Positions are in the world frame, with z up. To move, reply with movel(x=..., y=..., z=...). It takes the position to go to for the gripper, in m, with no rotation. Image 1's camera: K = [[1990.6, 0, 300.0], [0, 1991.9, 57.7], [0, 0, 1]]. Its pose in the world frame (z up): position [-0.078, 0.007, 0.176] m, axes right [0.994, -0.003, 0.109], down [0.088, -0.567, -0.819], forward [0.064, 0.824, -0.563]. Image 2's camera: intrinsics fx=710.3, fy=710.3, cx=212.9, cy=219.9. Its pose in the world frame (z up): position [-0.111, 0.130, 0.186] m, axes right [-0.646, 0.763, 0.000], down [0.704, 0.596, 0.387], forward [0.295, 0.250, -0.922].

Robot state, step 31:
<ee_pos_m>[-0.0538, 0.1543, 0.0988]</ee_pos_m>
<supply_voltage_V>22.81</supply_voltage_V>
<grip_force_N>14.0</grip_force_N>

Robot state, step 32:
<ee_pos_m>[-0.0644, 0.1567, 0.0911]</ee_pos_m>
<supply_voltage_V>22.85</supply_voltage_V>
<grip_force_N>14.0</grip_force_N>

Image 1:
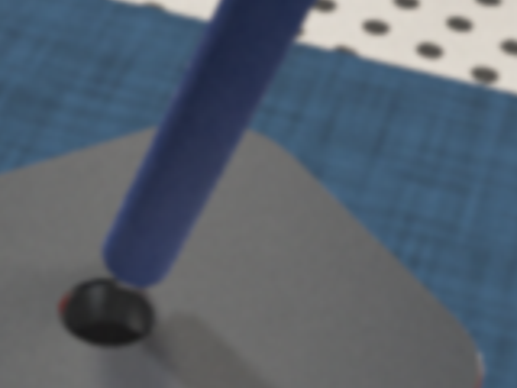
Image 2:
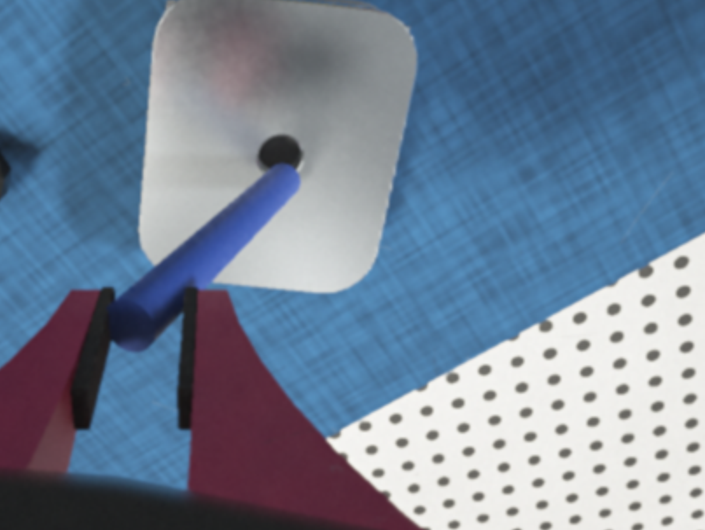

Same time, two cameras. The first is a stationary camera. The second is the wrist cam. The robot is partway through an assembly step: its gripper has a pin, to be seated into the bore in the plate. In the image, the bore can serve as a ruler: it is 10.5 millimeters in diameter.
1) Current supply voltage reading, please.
22.85 V

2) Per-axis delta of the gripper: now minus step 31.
[-0.0106, 0.0024, -0.0077]

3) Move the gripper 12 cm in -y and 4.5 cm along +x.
movel(x=-0.0194, y=0.0367, z=0.0911)
